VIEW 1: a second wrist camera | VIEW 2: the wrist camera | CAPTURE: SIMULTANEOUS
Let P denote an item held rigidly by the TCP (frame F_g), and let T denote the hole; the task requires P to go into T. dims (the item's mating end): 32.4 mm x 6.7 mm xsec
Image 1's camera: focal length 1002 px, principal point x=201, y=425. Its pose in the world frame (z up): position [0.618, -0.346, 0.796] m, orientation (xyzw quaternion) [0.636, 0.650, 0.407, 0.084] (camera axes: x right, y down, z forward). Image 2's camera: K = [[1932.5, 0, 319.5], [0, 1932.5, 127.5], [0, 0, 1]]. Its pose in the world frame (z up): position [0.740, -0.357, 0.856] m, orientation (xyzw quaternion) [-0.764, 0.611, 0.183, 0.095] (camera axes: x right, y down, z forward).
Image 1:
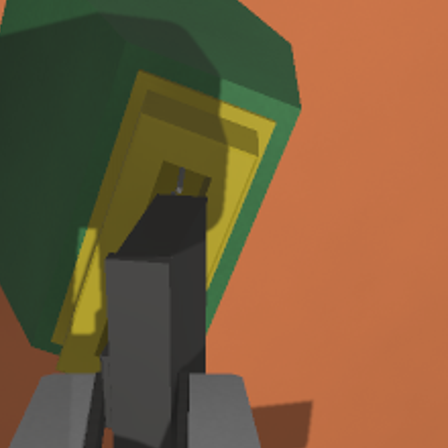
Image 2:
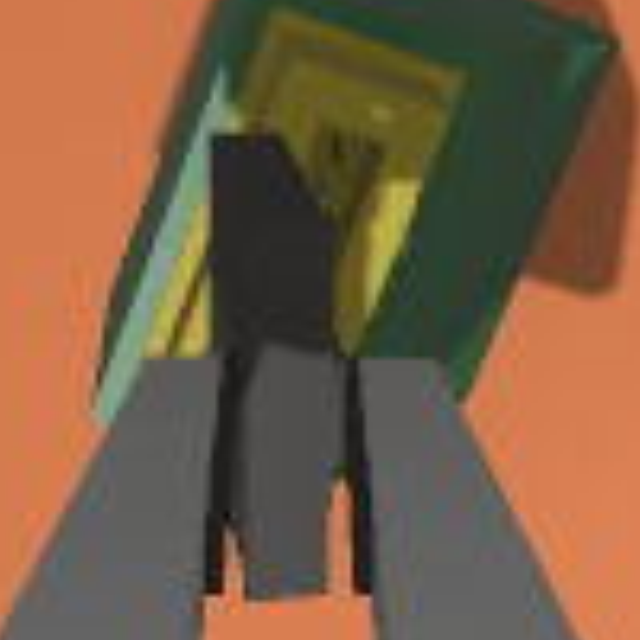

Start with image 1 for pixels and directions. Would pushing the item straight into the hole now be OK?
No. Swing the item's tail end 8.3° right and 2.1° away from the camera, pivoting on its leading end. Turn it 20.1° clockwise, as seen from its tail end. Move the item 5.4 mm left and 1.0 mm towards the camera. Then guide it straight in.
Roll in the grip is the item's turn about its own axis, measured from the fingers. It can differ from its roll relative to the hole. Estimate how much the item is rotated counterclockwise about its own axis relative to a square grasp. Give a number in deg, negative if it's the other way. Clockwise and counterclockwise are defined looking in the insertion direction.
-0.4
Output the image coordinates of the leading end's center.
x=182, y=308
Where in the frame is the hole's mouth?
x=149, y=271
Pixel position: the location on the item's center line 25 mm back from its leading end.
x=142, y=392
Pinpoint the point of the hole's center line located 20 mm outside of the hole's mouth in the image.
x=137, y=338
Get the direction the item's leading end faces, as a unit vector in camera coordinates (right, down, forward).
[0.17, -0.50, 0.85]
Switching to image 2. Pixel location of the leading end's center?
x=243, y=292
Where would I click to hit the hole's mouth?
x=294, y=282
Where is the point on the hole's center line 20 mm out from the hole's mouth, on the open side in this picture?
x=302, y=359
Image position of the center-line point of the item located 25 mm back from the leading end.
x=287, y=412
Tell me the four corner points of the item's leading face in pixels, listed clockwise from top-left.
x=207, y=131, x=279, y=128, x=276, y=443, x=207, y=447
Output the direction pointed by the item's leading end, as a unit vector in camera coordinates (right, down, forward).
[-0.18, -0.32, 0.93]
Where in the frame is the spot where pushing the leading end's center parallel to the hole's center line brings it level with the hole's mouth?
x=242, y=265
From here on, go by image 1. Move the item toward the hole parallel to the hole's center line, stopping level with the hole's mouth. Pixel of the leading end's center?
x=185, y=284
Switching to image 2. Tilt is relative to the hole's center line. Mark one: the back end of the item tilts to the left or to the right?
right
